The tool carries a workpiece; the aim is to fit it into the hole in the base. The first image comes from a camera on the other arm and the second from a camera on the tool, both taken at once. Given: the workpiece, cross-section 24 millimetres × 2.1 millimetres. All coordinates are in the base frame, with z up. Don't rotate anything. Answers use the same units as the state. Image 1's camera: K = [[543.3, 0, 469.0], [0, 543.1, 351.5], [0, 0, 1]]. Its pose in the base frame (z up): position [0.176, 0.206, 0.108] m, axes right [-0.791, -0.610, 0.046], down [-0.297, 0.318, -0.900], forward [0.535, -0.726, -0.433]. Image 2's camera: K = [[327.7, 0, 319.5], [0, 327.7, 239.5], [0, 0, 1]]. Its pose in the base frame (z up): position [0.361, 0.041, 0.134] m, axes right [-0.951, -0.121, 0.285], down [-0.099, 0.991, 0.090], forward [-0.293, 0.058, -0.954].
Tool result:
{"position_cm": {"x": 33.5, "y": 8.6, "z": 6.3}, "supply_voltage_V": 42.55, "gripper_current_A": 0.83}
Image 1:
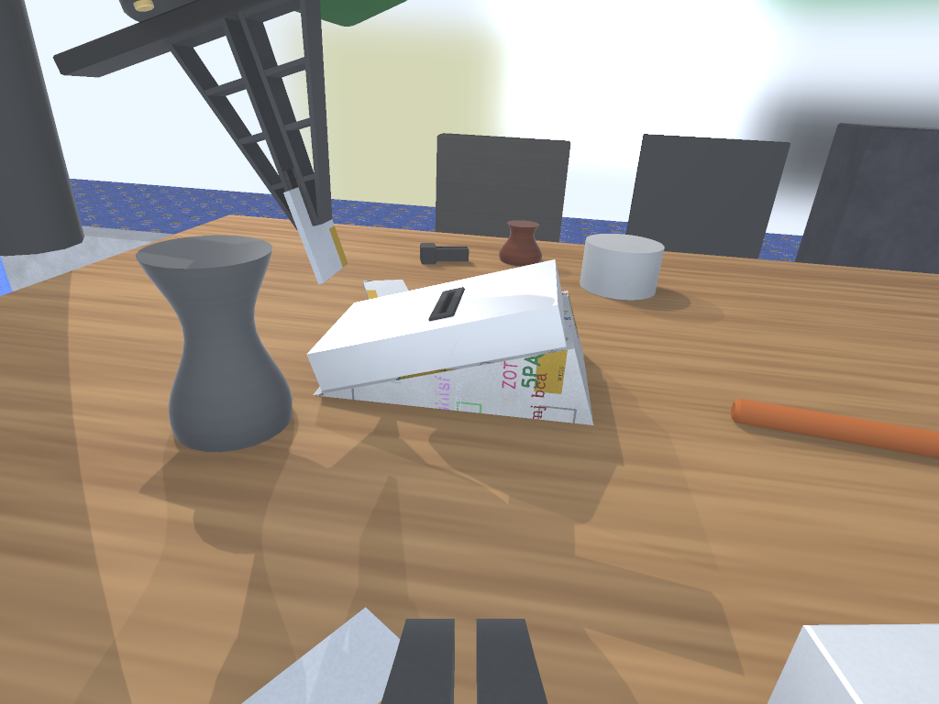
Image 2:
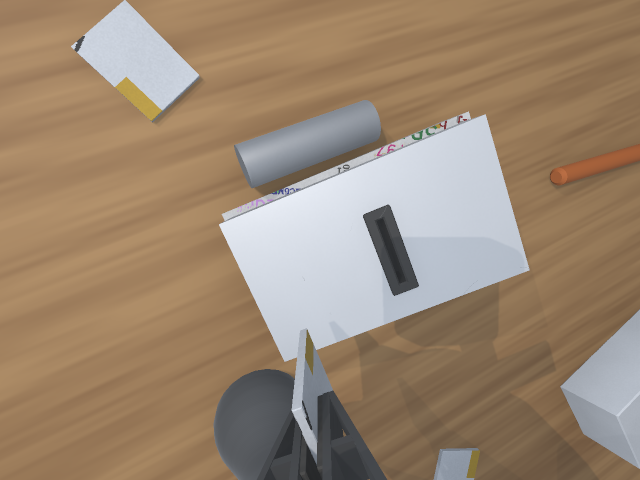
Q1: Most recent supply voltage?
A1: 42.55 V
